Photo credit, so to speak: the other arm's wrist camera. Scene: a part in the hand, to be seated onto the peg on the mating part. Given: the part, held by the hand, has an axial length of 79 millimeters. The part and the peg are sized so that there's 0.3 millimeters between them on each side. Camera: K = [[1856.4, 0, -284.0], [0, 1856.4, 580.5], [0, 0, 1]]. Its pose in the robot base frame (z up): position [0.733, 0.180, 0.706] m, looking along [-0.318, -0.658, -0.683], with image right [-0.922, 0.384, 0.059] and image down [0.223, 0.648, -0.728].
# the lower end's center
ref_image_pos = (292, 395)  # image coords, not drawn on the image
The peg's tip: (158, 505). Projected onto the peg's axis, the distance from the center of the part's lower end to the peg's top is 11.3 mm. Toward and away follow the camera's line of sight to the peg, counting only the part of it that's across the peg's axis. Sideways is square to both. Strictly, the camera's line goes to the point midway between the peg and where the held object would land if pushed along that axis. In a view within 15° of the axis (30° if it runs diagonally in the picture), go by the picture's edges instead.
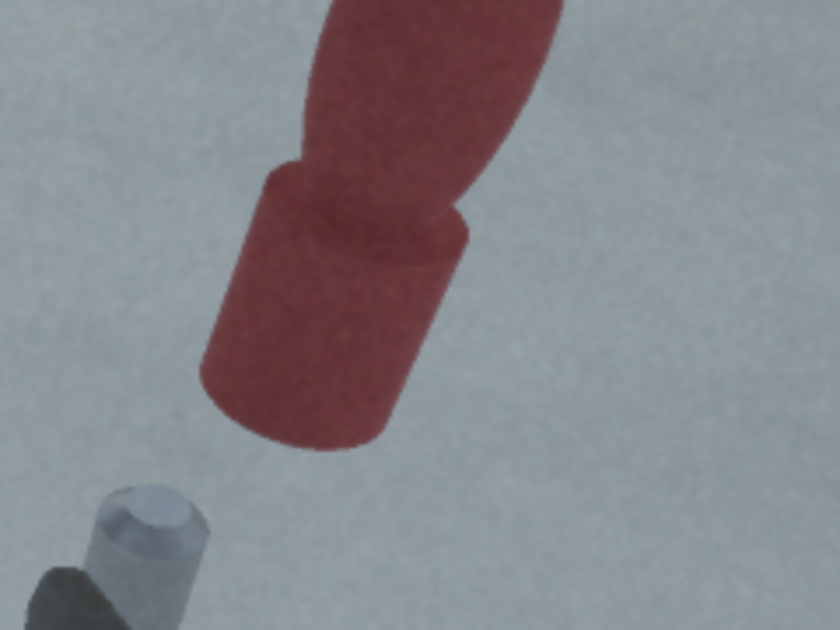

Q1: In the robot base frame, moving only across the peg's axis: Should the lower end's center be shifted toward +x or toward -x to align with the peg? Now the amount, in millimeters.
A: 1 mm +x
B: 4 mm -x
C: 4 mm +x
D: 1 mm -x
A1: C
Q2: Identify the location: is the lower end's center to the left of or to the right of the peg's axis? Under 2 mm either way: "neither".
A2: Right
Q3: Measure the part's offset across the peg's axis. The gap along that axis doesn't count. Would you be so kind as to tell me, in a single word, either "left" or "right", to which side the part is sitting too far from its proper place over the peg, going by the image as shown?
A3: right
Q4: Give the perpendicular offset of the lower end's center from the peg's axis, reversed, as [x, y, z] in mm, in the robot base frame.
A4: [4.0, -4.3, 0.0]
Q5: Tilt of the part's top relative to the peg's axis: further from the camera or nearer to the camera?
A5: Further
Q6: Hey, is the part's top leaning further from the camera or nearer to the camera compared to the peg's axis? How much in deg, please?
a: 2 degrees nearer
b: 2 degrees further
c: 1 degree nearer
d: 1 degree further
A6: b
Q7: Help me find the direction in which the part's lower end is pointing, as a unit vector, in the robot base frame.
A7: [0.06, 0.00, -1.00]
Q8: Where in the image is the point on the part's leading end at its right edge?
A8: (386, 424)
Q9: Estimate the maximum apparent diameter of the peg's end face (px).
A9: 68 px
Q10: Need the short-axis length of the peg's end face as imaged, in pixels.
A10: 41 px
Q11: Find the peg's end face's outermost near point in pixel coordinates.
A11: (151, 525)
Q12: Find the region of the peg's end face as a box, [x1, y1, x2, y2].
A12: [125, 483, 191, 527]
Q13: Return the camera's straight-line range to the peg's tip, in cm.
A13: 12.7 cm
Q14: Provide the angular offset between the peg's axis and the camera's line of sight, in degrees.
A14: 52 degrees
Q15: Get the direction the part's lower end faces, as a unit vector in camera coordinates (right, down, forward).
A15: [-0.11, 0.74, 0.66]
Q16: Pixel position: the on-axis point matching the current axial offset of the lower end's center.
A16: (198, 367)
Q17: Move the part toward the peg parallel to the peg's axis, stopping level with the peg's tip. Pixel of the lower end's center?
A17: (245, 532)
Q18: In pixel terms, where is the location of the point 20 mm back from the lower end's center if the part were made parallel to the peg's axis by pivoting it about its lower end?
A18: (392, 99)
